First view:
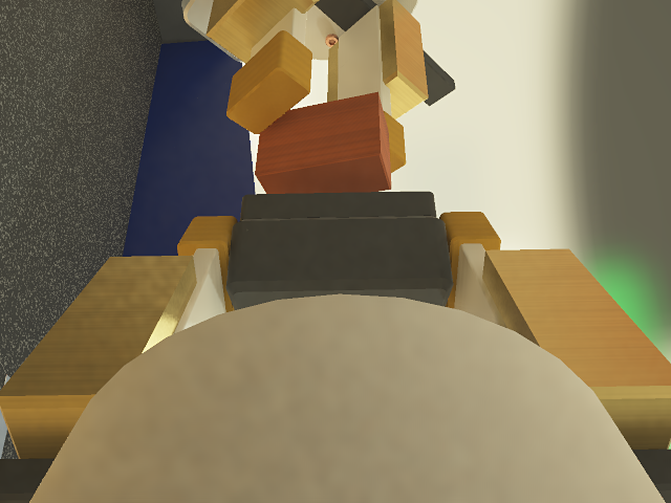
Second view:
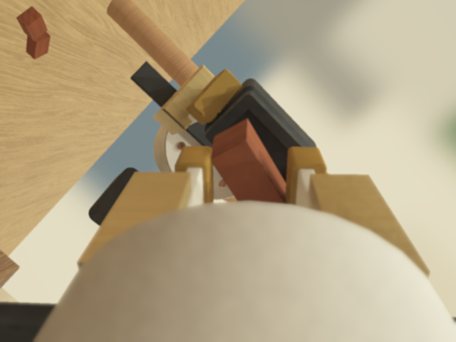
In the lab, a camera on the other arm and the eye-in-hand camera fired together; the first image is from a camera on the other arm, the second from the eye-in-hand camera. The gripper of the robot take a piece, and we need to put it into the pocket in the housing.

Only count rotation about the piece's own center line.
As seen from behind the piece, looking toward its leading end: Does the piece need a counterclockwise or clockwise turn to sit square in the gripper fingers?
clockwise
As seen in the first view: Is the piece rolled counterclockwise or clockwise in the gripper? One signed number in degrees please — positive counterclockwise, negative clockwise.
-30
